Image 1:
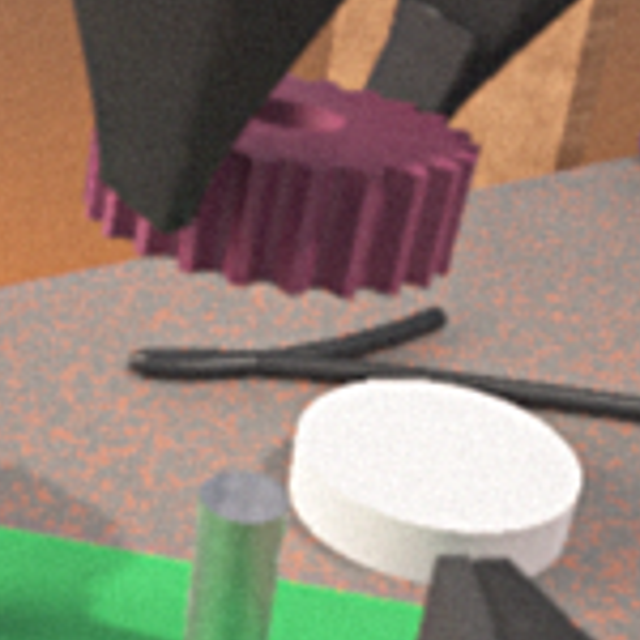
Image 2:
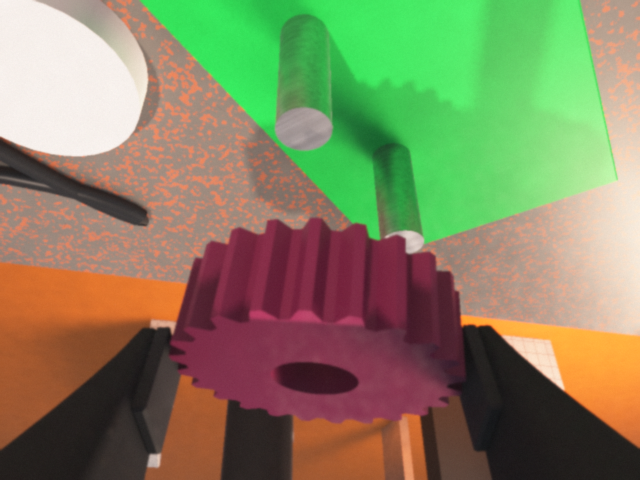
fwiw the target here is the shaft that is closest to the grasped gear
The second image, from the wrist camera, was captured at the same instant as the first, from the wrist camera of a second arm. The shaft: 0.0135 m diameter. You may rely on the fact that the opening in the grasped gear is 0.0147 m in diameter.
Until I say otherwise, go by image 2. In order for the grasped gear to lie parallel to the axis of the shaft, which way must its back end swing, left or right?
right

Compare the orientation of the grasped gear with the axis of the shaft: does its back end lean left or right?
left

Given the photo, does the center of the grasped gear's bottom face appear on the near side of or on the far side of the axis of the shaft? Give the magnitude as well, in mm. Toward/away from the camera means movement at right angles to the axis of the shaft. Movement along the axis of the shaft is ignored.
near side, 0.6 mm

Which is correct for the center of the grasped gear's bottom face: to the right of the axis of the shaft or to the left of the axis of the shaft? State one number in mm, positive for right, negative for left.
3.8

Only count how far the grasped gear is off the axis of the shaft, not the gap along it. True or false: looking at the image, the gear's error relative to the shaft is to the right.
True

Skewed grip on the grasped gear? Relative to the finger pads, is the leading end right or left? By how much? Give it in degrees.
right, 6°
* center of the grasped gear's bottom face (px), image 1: [264, 225]
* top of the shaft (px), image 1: [244, 496]
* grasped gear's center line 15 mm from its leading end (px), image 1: [286, 114]
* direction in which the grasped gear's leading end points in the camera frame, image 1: [-0.12, 0.90, 0.42]
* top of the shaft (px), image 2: [303, 130]
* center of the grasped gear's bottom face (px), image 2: [322, 299]
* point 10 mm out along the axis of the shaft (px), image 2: [303, 161]
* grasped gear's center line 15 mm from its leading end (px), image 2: [314, 378]
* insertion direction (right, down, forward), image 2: [-0.01, -0.82, 0.57]
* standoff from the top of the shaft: 45.3 mm
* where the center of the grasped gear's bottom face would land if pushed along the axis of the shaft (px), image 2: [319, 128]
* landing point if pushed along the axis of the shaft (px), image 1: [230, 507]
